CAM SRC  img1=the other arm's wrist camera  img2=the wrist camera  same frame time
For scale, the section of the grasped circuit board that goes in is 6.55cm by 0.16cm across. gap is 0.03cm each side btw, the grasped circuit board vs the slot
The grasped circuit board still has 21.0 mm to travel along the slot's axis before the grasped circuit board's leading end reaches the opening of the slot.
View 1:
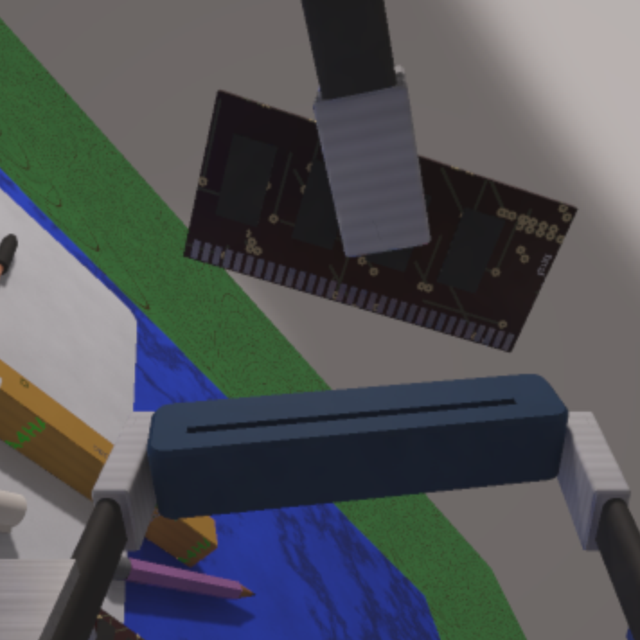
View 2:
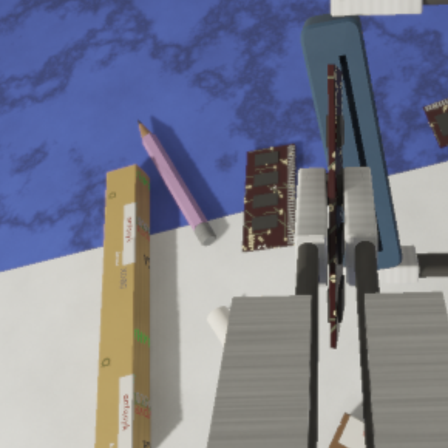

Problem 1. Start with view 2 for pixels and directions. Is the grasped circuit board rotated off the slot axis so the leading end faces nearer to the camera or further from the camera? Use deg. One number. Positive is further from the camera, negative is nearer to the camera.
18
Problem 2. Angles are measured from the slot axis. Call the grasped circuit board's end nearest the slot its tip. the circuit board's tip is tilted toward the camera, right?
no
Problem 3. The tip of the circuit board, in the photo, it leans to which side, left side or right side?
right
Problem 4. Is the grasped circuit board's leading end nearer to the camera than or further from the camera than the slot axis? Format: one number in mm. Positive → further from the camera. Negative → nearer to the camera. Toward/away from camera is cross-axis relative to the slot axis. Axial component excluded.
0.8
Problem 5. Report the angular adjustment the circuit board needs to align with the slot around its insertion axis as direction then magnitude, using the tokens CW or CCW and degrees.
CCW 10
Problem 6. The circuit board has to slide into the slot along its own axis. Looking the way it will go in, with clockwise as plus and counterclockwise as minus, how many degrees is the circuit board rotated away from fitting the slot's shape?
+10°
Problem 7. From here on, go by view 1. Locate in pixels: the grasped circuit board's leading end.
(352, 305)
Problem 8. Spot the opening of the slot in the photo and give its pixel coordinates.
(356, 415)
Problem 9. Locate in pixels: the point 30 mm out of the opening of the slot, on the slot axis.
(355, 275)
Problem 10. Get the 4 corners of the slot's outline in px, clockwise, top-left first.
(190, 426), (510, 398), (513, 404), (190, 433)
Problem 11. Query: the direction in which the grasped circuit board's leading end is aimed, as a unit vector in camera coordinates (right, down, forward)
[-0.30, 0.84, 0.46]
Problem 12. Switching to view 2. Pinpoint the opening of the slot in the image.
(362, 159)
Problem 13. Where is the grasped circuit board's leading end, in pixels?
(339, 190)
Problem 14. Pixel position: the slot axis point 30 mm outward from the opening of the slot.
(364, 202)
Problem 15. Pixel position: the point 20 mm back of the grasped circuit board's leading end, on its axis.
(335, 201)
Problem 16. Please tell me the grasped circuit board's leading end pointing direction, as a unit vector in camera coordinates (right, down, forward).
[0.06, -0.05, 1.00]
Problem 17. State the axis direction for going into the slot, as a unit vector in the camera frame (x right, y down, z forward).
[0.01, -0.35, 0.94]
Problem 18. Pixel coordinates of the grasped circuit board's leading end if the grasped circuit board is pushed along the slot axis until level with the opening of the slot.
(340, 161)
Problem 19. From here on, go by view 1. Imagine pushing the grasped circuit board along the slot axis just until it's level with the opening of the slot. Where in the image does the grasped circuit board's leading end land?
(352, 397)
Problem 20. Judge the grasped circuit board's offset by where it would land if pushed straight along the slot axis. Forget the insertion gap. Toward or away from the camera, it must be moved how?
Toward the camera
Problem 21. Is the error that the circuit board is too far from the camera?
Yes
